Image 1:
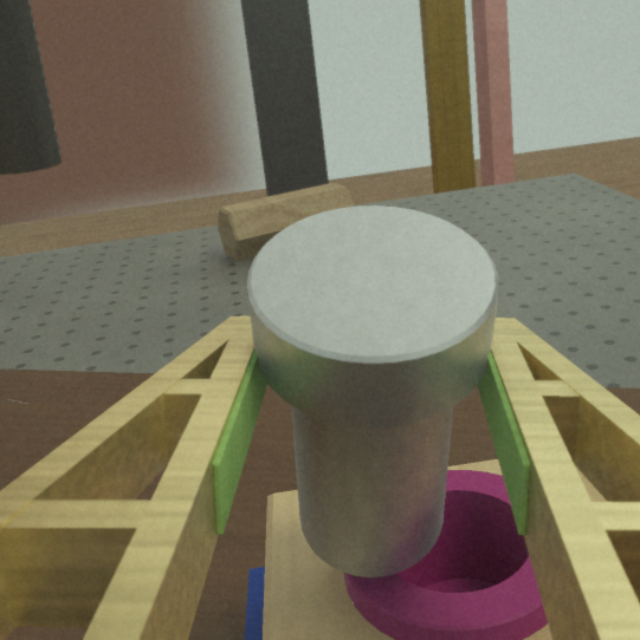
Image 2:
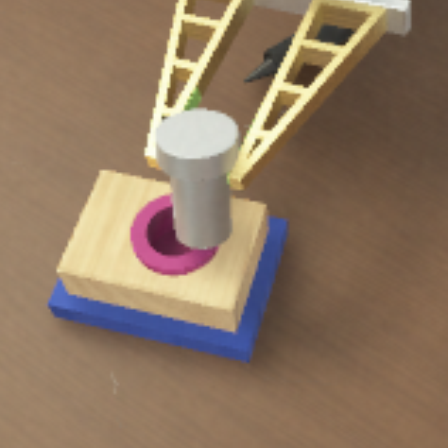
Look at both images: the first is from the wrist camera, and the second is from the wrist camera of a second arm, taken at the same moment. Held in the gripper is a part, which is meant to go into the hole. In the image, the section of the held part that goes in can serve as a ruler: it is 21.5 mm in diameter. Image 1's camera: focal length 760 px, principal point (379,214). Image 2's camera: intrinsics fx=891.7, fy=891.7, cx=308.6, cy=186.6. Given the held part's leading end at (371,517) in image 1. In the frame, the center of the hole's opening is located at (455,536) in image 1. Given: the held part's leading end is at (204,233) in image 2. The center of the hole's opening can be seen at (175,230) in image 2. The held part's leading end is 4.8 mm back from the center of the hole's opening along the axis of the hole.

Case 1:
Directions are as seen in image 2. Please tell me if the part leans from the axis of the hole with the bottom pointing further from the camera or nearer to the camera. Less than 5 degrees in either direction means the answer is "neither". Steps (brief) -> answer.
If it were straight, the part would be seen about 30° from end-on
It's seen about 49° from end-on
Its top leans 49 - 30 = 19° further from the camera, so its bottom points nearer to the camera
=> nearer
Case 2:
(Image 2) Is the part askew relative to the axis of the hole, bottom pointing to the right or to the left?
left
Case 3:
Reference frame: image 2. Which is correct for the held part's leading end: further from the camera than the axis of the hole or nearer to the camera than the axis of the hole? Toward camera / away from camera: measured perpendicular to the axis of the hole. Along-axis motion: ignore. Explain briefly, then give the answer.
Image 2: bottom at (204,233), hole at (175,230)
Image 1: bottom at (371,517), hole at (455,536)
Let g be the gap along the axis, d the offset away from image 2's camera, and s the offset to the right in image 2
s ≈ 10.3 mm
In image 2 it looks -3.8 mm out along the axis: 0.52 g + 0.86 d - 0.02 s = -3.8
In image 1 it looks 3.2 mm out along the axis: 0.78 g - 0.49 d - 0.39 s = 3.2
Solving: g = 4.8 mm, d = -7.1 mm
=> nearer
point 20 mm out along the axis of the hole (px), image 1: (446,421)
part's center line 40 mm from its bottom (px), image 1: (373,316)
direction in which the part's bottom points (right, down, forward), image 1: [-0.01, 0.83, 0.55]
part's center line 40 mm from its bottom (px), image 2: (197,148)
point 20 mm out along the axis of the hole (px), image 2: (168,203)
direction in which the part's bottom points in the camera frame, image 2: [-0.02, 0.78, 0.62]
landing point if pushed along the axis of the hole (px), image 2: (205,239)
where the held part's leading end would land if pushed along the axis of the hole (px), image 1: (374,544)
